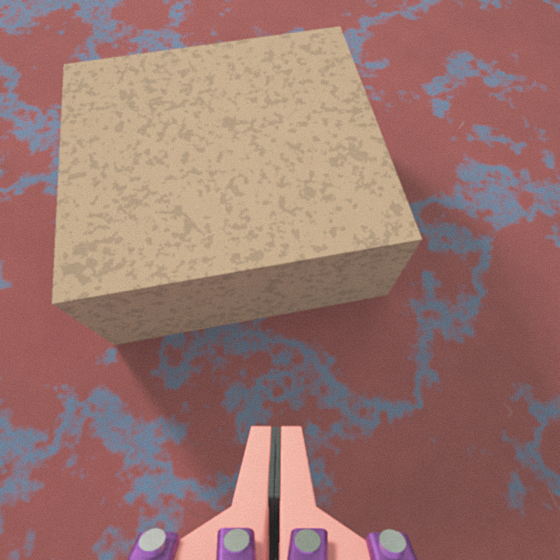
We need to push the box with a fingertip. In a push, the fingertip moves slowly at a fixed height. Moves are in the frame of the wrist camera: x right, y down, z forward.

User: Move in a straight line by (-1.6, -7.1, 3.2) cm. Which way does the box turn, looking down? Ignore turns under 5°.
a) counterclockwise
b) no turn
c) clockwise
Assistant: b

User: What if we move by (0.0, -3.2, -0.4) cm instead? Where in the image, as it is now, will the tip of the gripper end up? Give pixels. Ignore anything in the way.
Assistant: (276, 349)

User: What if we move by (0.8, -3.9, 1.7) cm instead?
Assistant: (302, 315)

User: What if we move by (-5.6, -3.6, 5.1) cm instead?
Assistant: (139, 316)
